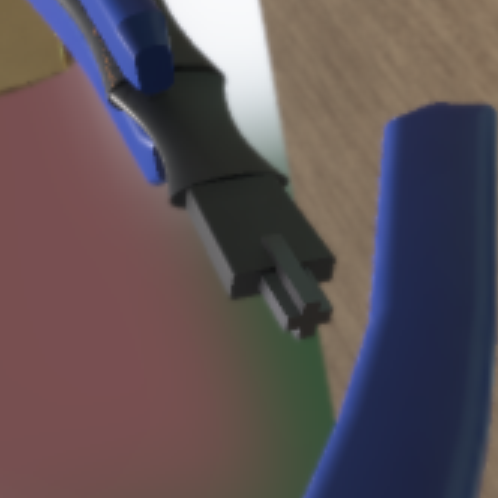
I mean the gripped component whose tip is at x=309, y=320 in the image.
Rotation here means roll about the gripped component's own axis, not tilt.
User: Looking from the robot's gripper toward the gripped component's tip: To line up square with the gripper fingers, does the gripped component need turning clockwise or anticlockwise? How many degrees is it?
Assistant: Clockwise, 14°
